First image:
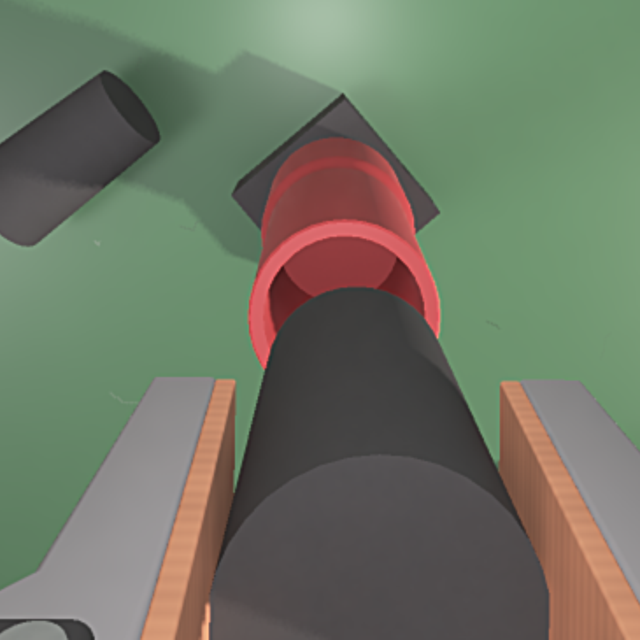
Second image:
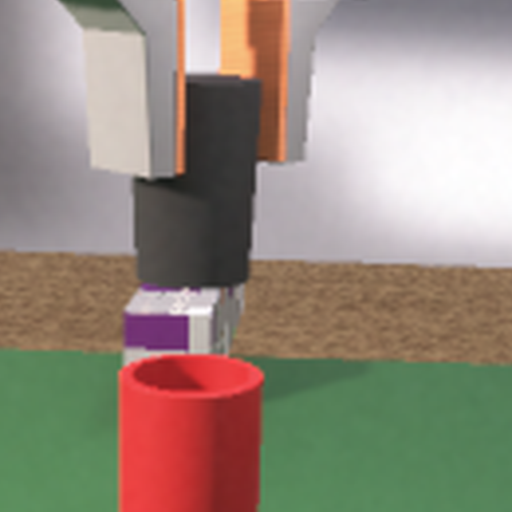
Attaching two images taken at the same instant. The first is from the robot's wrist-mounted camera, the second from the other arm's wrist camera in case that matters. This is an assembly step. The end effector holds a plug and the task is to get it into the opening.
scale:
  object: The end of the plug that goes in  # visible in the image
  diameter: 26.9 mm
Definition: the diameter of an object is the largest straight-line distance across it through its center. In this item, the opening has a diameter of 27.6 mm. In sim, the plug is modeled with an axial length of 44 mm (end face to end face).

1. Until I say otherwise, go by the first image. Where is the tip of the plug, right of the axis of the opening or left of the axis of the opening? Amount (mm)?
right, 1.0 mm

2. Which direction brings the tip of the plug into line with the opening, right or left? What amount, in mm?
left, 1.0 mm

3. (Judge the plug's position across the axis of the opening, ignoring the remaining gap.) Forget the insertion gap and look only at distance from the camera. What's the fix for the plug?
Move it away from the camera.
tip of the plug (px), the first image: (355, 376)
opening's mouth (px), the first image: (344, 316)
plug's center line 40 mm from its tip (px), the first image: (376, 596)
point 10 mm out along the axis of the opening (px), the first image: (346, 342)
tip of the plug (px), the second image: (192, 276)
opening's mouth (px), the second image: (191, 373)
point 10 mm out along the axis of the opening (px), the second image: (192, 331)
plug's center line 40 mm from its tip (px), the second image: (195, 94)
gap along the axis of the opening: 23.2 mm
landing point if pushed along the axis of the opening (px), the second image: (191, 375)
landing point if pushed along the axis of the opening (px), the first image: (349, 312)
